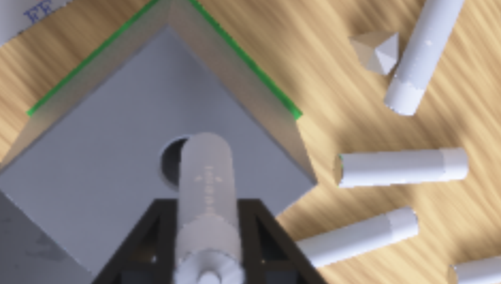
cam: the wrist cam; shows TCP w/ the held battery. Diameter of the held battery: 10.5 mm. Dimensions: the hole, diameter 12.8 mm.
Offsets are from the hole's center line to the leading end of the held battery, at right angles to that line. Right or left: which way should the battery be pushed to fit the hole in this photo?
It should be pushed to the left.
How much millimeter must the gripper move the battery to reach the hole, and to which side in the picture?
3.7 mm to the left
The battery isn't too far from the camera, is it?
No, it isn't.
